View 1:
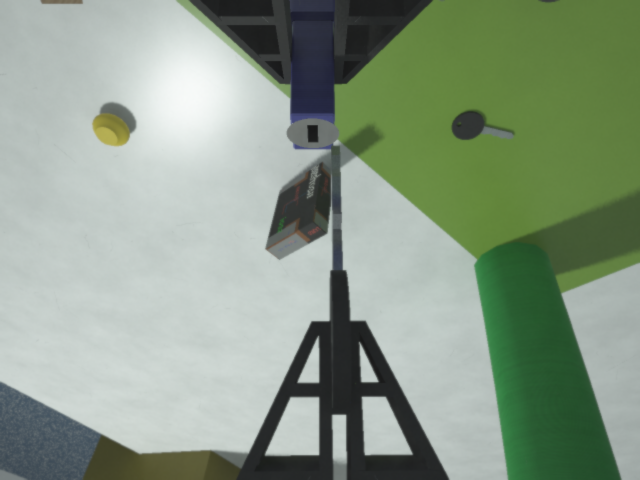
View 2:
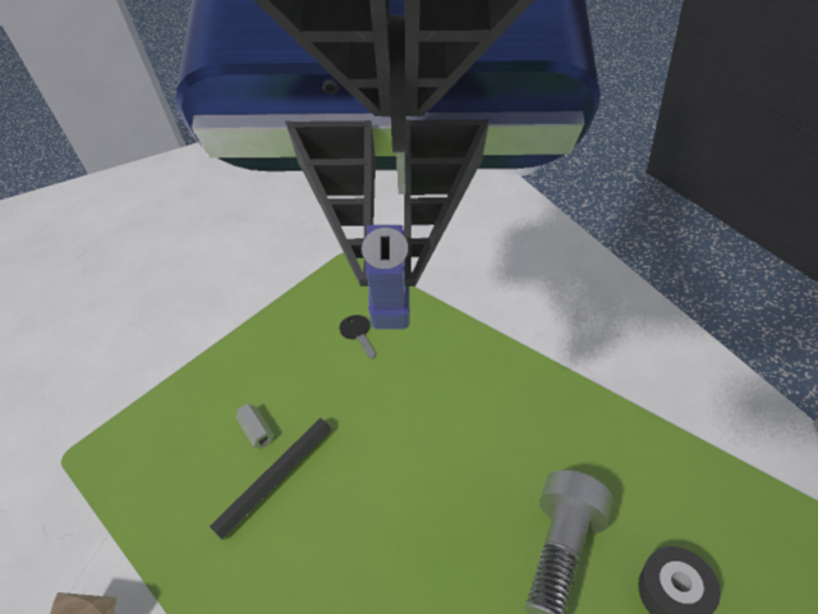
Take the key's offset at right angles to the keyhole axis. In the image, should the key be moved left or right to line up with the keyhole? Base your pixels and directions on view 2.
Left
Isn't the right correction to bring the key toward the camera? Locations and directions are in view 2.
Yes
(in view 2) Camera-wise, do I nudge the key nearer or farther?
nearer
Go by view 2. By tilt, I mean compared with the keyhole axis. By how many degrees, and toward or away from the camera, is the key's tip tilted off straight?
2 degrees, away from the camera.
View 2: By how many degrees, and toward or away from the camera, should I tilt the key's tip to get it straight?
2 degrees, toward the camera.
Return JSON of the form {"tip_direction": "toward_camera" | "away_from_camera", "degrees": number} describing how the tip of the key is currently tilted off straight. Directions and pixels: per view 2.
{"tip_direction": "away_from_camera", "degrees": 2}
